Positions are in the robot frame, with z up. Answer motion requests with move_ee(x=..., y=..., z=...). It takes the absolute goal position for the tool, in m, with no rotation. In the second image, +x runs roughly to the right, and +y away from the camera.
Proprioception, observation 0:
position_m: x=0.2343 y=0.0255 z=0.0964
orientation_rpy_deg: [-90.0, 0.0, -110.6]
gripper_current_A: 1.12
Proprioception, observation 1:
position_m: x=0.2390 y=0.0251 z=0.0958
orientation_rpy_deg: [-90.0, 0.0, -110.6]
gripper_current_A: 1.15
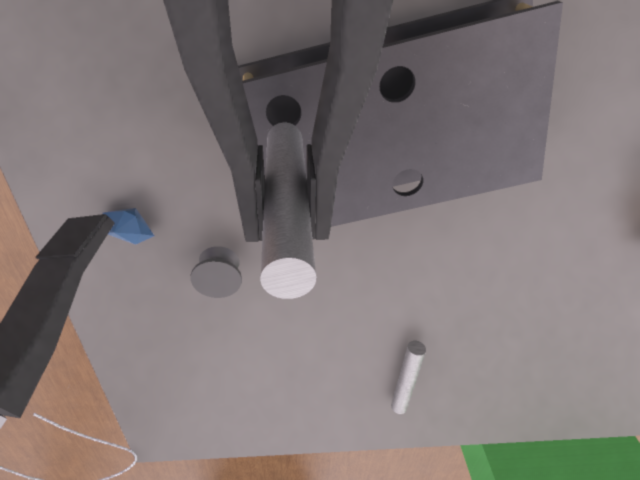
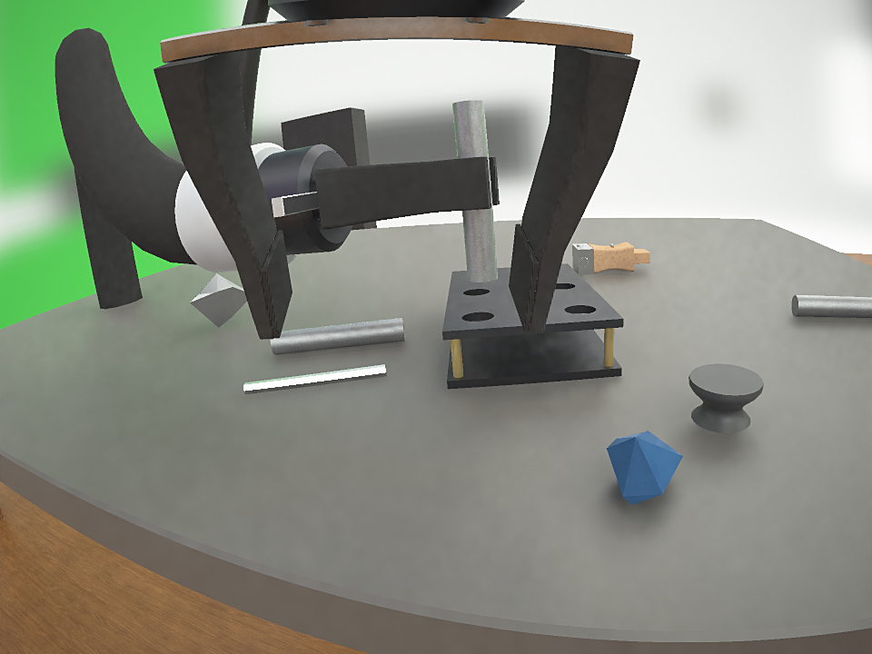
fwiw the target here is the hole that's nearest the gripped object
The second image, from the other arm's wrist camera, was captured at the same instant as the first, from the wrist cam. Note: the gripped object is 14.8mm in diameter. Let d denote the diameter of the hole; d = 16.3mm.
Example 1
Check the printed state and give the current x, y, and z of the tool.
x=0.2390 y=0.0251 z=0.0958

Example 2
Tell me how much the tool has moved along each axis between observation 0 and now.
x=0.0047 y=-0.0004 z=-0.0006

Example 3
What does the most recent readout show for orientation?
[-90.0, 0.0, -110.6]
